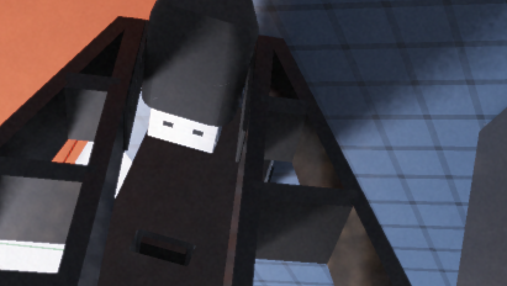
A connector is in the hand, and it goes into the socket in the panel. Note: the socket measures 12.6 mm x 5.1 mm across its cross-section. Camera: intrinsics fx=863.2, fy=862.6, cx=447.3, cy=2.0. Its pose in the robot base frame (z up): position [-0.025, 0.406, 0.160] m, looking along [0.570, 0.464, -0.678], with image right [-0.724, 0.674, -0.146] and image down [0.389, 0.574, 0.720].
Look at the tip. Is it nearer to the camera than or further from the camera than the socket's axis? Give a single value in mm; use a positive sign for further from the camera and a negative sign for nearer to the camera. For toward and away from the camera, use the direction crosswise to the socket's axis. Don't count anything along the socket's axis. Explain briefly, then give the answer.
Tip at x=184, y=134, socket at x=162, y=247
Gap along the axis ≈ 39.1 mm
Pushed straight in, it lands at x=170, y=227
Its miss has a component of 20.3 px further from the camera
Scale that way ≈ 4.5 px/mm
Offset = 20.3 / 4.5 = 4.5 mm
Answer: +4.5

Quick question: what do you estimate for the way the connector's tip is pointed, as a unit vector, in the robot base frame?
[0.88, 0.48, 0.00]

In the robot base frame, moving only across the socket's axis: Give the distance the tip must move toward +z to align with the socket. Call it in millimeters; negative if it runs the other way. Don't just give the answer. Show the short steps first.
Move to the right ≈ -0.9 mm, along [-0.48, 0.85, -0.22]
Move further from the camera ≈ -4.5 mm, along [0.11, -0.19, -0.97]
z: -0.9 × -0.22 + -4.5 × -0.97 = 4.6 mm
Answer: +4.6

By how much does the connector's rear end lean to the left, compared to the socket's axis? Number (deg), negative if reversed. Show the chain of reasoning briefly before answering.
Tip at x=184, y=134
30 mm back along its center line: x=202, y=36
If it were straight, that would be at x=199, y=36
The difference has a component of 3.3 px to the right
At about 6.66 px/mm, that's 3.3 / 6.66 = 0.5 mm
Its rear end leans asin(0.5 / 30) = 1° that way, so its tip points to the left
Answer: -1

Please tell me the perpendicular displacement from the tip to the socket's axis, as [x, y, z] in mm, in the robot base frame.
[-0.1, 0.1, 4.6]

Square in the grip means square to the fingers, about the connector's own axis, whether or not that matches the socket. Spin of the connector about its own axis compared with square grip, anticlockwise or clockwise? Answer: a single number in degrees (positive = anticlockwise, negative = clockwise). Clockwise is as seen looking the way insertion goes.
-11

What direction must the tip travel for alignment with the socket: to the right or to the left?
left

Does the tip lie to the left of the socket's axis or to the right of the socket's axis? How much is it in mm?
right, 0.9 mm

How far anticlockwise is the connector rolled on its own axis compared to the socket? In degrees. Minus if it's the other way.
+1

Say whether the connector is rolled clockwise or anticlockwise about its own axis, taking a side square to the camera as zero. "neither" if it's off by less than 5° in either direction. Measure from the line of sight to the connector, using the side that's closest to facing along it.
clockwise
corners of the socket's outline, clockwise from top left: x=137, y=228, x=196, y=244, x=187, y=266, x=128, y=250
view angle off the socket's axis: 24°
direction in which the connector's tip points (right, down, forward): [-0.31, 0.62, 0.72]
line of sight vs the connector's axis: 30°
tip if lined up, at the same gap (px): x=175, y=155
